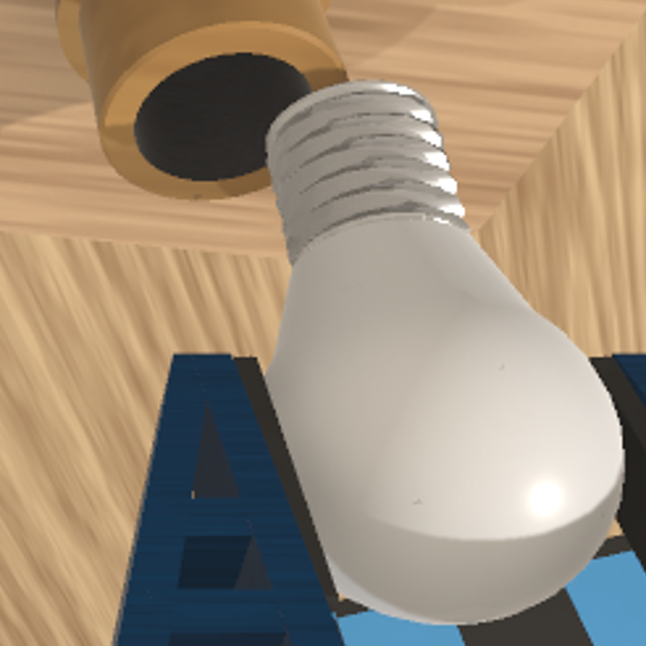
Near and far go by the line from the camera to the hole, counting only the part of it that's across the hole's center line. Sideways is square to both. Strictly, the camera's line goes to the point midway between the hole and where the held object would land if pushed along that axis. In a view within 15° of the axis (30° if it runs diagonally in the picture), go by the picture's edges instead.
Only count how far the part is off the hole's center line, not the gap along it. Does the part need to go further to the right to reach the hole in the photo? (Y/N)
N
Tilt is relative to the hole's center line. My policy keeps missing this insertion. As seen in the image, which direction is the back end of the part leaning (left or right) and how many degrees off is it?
Left, 4 degrees
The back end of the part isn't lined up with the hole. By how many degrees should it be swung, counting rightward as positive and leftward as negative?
+4°
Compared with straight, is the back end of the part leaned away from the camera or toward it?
Away from the camera
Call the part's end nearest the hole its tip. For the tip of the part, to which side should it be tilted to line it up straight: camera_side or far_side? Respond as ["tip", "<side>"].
["tip", "far_side"]
